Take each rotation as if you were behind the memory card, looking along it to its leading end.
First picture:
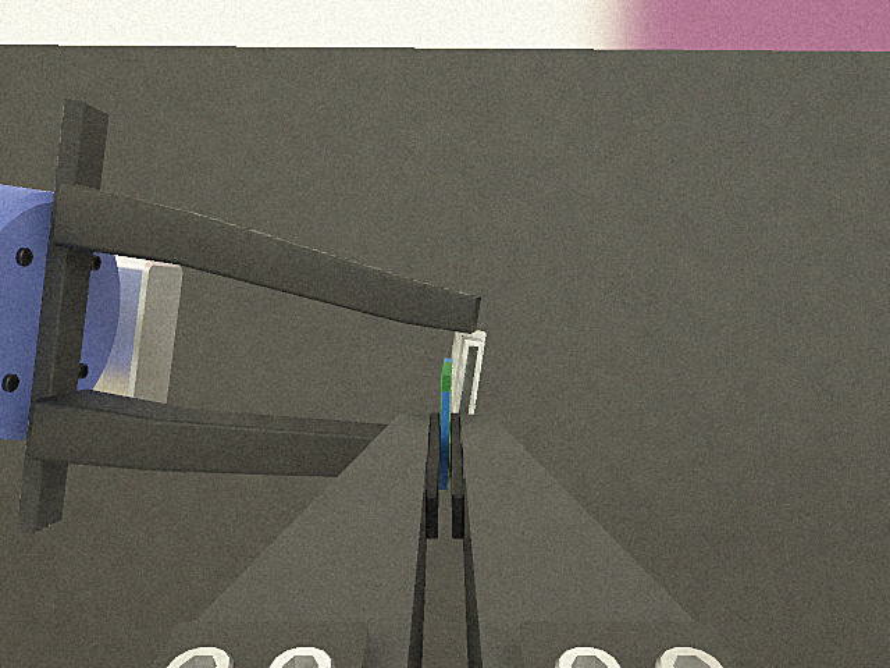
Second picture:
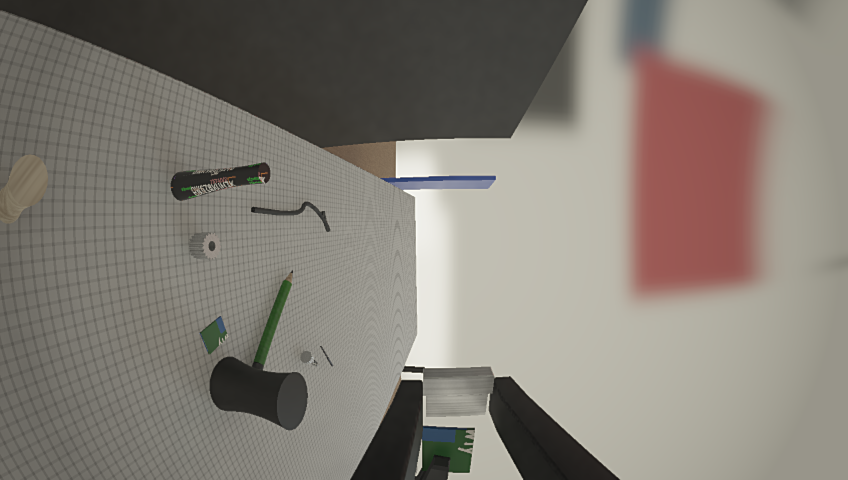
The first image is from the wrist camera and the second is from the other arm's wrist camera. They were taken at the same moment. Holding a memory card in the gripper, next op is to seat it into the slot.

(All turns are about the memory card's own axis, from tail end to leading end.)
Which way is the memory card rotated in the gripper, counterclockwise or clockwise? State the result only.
Clockwise
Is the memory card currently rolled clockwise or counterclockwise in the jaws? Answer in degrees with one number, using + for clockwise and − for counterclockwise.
1.7
